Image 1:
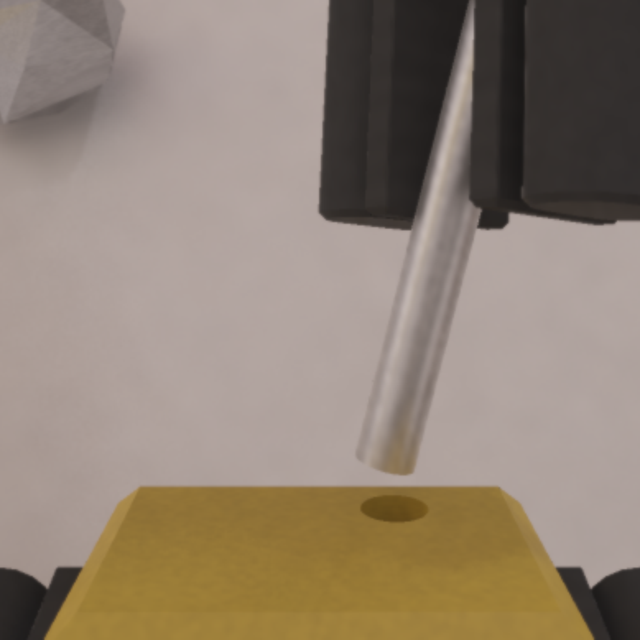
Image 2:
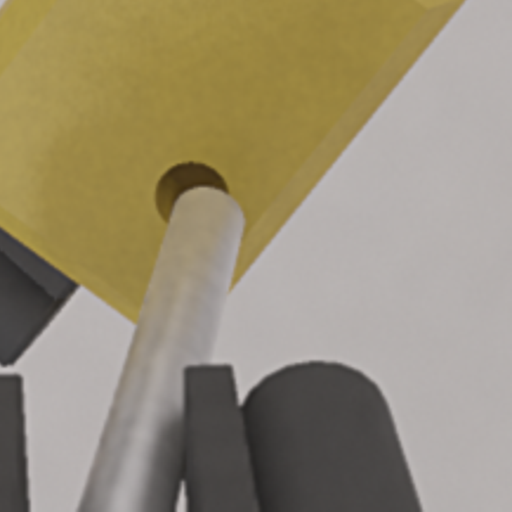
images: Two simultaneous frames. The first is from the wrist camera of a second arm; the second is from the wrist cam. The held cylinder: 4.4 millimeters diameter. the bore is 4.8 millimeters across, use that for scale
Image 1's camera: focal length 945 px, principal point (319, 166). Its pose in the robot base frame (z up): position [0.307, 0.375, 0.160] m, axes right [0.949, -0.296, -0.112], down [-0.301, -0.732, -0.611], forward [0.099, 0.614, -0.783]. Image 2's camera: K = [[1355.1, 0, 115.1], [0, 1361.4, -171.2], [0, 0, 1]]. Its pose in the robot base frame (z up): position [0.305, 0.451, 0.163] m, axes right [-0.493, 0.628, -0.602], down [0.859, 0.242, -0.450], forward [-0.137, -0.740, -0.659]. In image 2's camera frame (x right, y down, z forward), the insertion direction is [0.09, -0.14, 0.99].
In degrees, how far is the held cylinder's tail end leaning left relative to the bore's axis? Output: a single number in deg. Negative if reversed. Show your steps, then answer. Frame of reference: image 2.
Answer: Tip at (208, 218)
20 mm back along its center line: (139, 465)
If it were straight, that would be at (200, 399)
The difference has a component of 56.9 px left
At about 21.2 px/mm, that's 56.9 / 21.2 = 2.7 mm
Its tail end leans asin(2.7 / 20) = 8° that way, so its tip points right
Final answer: 8
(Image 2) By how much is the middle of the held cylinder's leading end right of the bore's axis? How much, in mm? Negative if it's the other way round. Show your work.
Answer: Tip at (208, 218), bore at (192, 197)
Gap along the axis ≈ 3.0 mm
Pushed straight in, it lands at (209, 198)
Its miss has a component of 17.1 px right
Scale that way ≈ 15.78 px/mm
Offset = 17.1 / 15.78 = 1.1 mm
Final answer: 1.1
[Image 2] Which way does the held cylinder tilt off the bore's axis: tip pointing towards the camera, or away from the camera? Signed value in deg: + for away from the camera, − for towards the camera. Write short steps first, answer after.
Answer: If it were straight, the held cylinder would be seen about 24° from end-on
It's seen about 36° from end-on
Its tail end leans 36 - 24 = 12° away from the camera, so its tip points towards the camera
Final answer: -12
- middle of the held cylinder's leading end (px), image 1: (384, 461)
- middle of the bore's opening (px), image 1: (394, 508)
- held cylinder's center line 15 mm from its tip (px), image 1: (436, 258)
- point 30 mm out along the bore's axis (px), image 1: (395, 80)
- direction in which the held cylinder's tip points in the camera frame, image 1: [-0.24, 0.97, 0.04]
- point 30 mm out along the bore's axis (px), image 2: (170, 490)
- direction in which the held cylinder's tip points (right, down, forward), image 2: [0.23, -0.32, 0.92]
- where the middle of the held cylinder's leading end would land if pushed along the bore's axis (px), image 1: (384, 503)
